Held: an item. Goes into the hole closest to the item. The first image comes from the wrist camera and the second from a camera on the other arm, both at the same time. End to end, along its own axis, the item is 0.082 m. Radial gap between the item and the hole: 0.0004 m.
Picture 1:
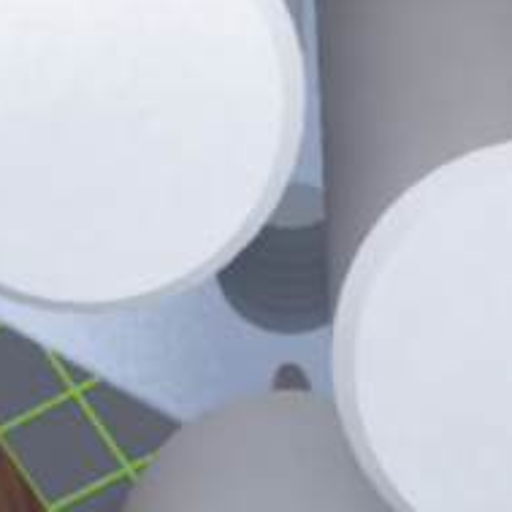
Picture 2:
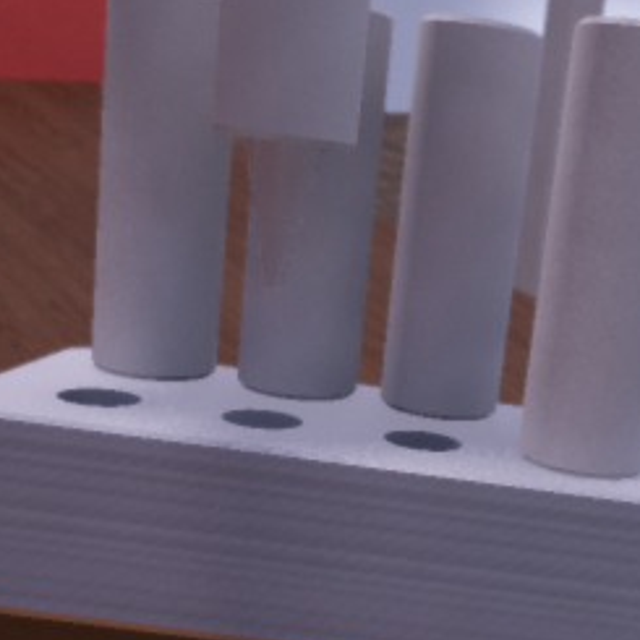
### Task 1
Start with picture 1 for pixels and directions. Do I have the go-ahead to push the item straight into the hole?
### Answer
Yes. It's lined up and straight, so slide it straight in.

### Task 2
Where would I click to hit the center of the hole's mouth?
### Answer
(289, 258)

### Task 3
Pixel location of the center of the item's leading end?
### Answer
(289, 379)

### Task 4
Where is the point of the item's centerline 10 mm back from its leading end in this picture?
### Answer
(289, 457)

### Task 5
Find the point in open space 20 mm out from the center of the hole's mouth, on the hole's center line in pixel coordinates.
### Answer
(289, 382)

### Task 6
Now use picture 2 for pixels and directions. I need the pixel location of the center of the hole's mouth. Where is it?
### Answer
(262, 419)

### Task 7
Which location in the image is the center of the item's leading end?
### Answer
(272, 289)

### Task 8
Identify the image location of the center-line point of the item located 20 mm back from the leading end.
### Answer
(284, 146)

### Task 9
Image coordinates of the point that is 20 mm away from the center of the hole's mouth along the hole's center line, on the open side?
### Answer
(273, 284)

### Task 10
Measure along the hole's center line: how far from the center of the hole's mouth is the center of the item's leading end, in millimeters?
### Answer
19.4 mm

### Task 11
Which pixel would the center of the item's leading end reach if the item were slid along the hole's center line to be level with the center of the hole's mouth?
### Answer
(262, 419)

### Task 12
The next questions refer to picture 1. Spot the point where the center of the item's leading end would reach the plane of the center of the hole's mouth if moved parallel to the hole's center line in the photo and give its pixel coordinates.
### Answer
(289, 259)
